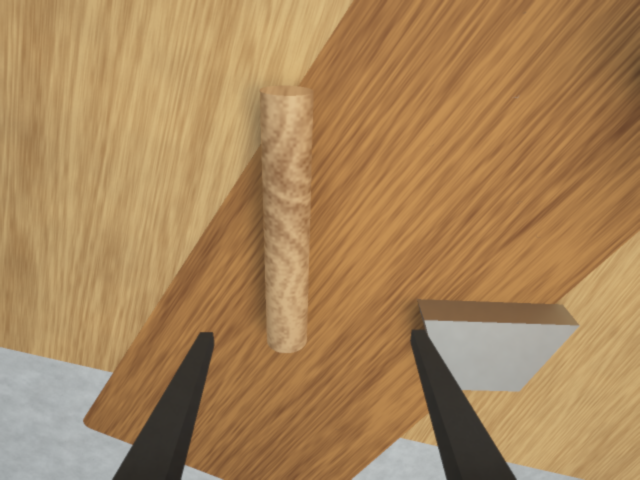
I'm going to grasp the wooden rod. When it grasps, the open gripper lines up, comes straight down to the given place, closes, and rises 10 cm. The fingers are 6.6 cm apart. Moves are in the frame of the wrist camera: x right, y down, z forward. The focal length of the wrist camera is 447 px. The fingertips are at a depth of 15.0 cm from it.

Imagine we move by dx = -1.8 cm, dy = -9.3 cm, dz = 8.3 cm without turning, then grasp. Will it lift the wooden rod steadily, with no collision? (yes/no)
yes

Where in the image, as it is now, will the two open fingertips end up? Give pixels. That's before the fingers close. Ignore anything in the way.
(217, 123) and (344, 123)

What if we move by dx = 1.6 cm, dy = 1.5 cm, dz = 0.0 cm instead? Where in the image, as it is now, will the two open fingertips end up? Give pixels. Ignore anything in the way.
(261, 383) and (458, 380)

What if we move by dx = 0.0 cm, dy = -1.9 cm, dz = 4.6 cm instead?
(238, 271) and (389, 269)

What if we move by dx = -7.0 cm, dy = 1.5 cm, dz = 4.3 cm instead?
(75, 351) and (229, 349)

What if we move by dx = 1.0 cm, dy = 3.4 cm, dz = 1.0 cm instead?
(248, 425) and (433, 422)

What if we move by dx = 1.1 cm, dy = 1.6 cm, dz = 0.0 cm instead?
(246, 384) and (443, 382)

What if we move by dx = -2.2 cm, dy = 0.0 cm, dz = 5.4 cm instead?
(194, 311) and (339, 309)

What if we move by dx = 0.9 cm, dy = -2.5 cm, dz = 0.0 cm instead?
(241, 263) and (438, 261)

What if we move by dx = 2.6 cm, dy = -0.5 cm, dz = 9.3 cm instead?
(302, 290) and (423, 289)
